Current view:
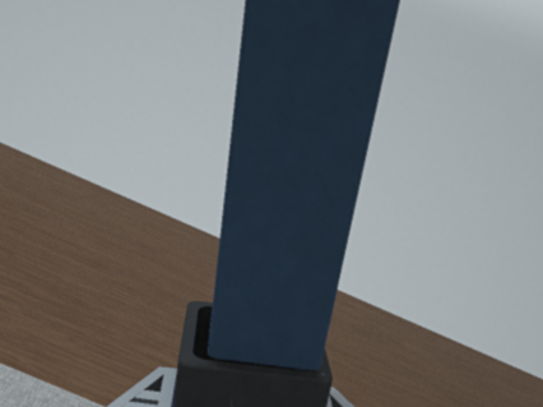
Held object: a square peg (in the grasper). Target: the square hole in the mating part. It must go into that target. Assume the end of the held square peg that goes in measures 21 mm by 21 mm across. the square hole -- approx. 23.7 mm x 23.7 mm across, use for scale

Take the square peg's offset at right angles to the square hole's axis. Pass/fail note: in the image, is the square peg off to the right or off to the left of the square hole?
Off to the right
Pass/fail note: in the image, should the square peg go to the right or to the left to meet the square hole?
To the left
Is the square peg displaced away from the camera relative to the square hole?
No
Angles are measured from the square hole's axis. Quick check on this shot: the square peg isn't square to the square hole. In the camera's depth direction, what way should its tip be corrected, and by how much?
Toward the camera, 3°
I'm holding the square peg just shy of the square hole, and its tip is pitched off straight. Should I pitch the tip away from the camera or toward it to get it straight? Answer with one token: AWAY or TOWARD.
TOWARD
